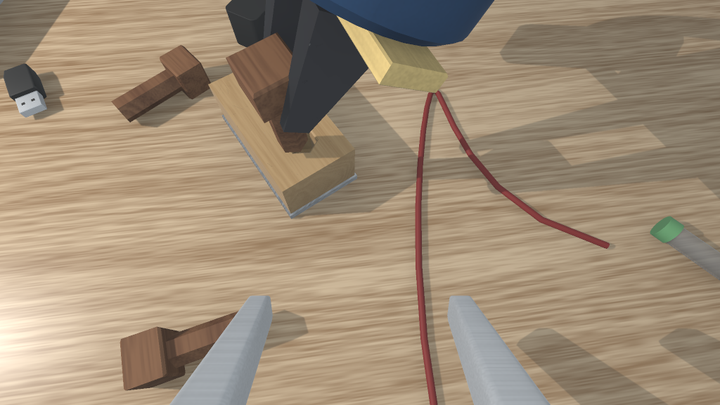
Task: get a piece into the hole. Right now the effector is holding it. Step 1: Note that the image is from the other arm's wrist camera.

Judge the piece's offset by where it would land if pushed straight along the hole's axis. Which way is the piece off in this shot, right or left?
It's off to the left.

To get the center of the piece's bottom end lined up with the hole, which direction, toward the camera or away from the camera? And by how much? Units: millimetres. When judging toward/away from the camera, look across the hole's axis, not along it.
away, 3.8 mm

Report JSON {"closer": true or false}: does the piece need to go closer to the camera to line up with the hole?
{"closer": false}

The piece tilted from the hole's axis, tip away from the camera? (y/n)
yes

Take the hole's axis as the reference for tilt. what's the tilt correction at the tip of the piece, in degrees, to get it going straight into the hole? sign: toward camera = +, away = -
+4°

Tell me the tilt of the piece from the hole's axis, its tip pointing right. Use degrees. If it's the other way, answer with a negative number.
3

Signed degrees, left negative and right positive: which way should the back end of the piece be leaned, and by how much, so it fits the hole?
+3°
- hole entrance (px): [301, 140]
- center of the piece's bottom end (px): [292, 140]
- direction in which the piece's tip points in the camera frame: [0.00, 0.34, 0.94]
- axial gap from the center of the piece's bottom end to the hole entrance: 6.8 mm
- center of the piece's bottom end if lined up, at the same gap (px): [299, 132]
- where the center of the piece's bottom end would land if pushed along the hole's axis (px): [295, 148]
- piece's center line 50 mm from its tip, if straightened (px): [270, 54]
